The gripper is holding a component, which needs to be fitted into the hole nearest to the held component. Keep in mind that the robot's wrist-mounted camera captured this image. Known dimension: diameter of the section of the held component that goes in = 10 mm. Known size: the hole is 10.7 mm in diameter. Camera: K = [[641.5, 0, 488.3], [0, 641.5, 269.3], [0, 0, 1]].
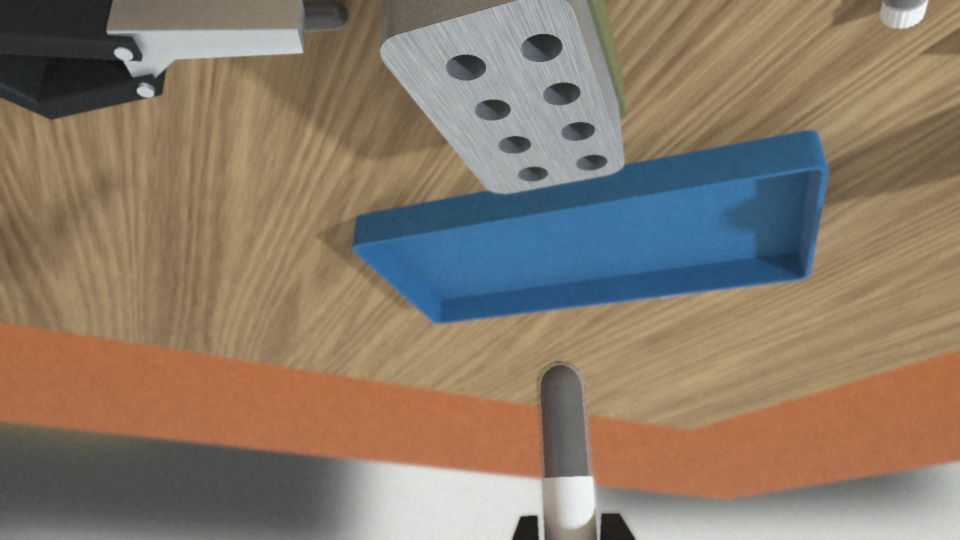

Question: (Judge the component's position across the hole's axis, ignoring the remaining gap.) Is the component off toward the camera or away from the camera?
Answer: toward the camera
